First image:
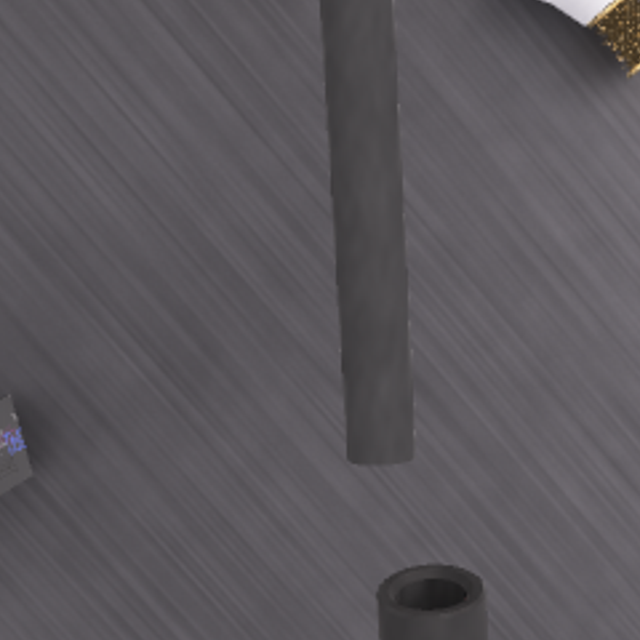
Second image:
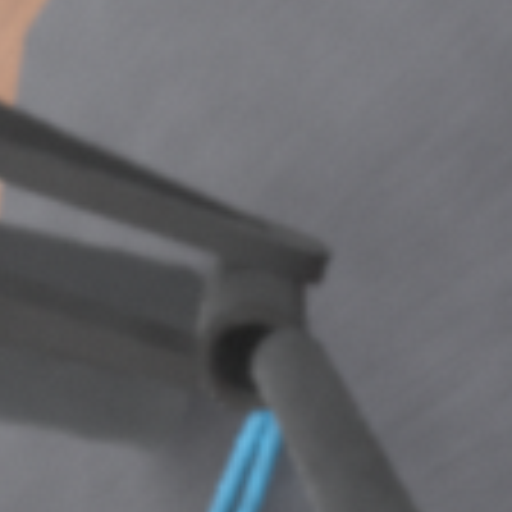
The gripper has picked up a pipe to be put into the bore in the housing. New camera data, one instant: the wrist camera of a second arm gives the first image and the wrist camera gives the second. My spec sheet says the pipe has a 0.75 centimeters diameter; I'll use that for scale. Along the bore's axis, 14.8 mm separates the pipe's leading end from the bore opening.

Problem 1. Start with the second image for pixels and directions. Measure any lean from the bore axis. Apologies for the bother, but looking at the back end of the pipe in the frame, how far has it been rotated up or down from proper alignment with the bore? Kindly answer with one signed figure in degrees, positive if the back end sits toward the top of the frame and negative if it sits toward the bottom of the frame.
-4°
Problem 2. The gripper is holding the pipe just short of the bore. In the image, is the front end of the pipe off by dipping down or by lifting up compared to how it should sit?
up
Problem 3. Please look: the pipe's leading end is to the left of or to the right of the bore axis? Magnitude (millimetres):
4 mm right
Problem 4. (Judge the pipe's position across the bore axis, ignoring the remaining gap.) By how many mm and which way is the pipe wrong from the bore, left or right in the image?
4 mm right
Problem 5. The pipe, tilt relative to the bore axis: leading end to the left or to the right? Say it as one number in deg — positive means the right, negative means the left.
-9
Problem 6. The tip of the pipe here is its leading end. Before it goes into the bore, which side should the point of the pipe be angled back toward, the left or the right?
It should be angled back toward the right.
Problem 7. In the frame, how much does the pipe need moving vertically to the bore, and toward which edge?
3 mm, toward the bottom edge
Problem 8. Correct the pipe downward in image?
Yes
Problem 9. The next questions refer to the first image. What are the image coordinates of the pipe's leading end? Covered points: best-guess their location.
(381, 457)
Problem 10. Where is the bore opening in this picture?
(431, 588)
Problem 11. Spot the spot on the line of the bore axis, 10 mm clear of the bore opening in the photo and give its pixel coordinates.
(426, 506)
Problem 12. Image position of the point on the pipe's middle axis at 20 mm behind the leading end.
(371, 271)
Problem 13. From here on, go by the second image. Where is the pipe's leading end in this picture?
(290, 364)
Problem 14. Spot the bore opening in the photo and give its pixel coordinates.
(251, 359)
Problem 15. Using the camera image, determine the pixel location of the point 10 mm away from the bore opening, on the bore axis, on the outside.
(250, 384)
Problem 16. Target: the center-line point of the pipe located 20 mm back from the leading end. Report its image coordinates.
(326, 433)
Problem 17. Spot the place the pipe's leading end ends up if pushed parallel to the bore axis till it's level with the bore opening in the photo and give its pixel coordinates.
(289, 328)
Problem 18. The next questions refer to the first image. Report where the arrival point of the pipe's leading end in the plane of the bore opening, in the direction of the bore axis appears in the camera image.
(390, 579)
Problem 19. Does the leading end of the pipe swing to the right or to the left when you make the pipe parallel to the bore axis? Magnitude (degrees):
1° right
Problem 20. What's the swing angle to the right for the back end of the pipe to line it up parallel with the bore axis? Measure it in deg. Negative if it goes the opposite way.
-1
